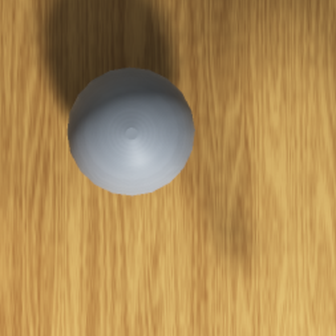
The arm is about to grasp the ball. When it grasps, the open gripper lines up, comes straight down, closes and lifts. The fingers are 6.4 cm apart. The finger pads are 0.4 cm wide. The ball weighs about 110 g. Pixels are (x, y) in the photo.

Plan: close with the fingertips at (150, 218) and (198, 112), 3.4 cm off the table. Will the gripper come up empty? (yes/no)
yes
